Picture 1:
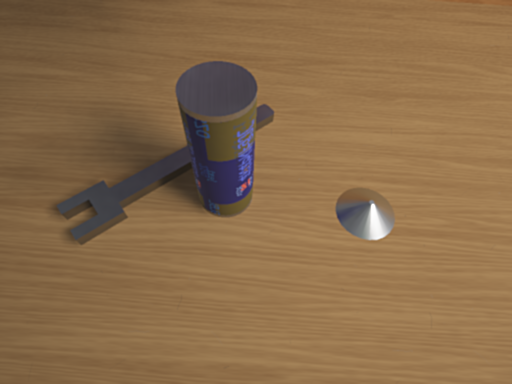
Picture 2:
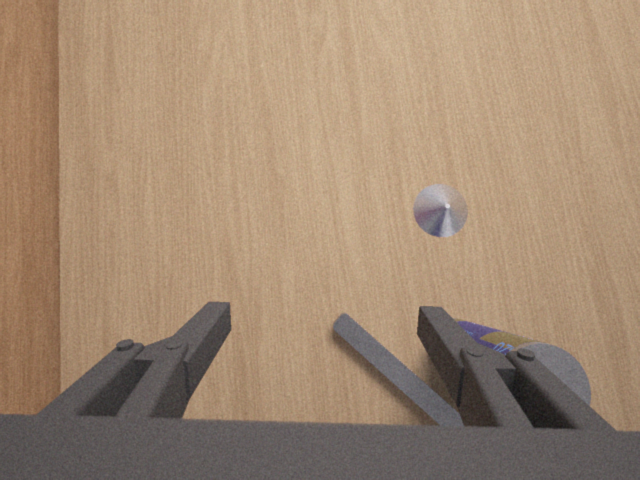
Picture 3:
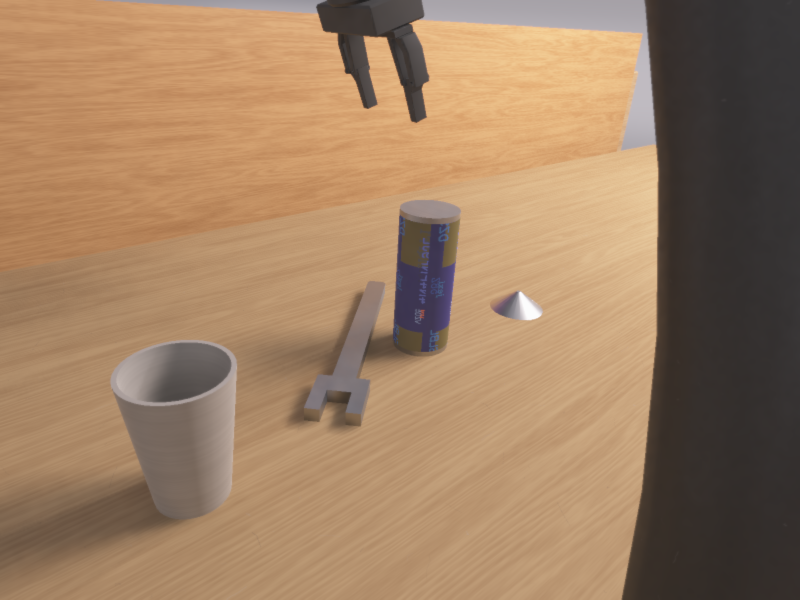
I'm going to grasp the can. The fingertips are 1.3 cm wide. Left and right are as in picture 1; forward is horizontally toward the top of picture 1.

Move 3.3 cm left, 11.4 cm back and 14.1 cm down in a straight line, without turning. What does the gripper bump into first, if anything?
The can
